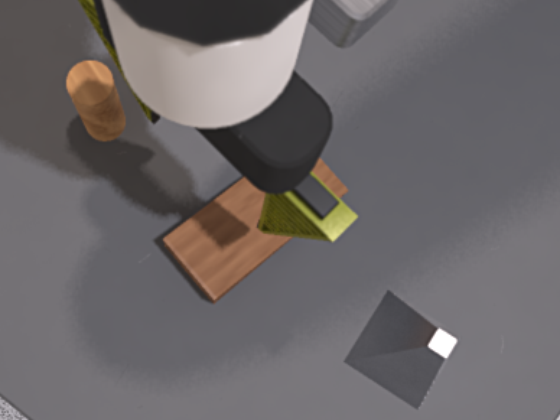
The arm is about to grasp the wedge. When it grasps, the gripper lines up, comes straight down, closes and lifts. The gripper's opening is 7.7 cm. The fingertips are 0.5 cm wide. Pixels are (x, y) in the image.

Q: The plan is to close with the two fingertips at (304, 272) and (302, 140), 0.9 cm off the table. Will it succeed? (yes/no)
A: no
